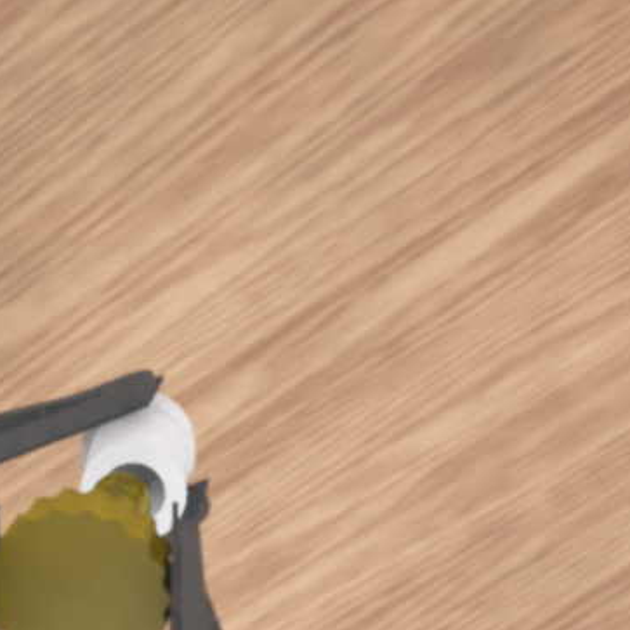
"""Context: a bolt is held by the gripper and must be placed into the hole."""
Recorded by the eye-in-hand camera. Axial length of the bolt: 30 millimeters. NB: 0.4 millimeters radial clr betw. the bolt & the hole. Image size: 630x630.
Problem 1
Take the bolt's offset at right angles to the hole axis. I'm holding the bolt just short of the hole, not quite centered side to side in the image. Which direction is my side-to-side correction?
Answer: Rightward.
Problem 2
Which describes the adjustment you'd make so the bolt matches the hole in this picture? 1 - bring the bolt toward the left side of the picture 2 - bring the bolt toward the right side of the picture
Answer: 2
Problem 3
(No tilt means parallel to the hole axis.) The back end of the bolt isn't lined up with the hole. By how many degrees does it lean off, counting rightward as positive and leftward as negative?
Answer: -6°
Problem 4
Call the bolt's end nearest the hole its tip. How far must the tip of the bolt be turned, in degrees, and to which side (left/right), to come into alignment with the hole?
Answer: 6 degrees, left
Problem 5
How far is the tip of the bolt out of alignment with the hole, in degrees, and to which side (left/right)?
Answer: 6 degrees, right
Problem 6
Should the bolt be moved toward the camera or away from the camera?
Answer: away from the camera
